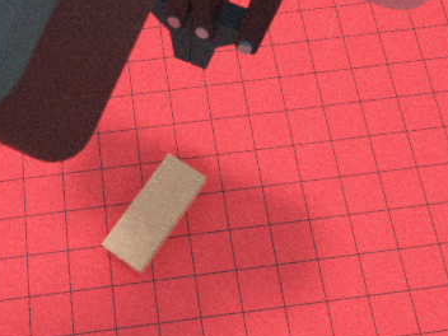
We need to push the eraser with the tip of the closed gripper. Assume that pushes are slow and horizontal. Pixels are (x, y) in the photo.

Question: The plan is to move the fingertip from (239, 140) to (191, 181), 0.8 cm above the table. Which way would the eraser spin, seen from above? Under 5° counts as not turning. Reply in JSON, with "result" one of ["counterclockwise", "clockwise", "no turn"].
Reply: {"result": "no turn"}
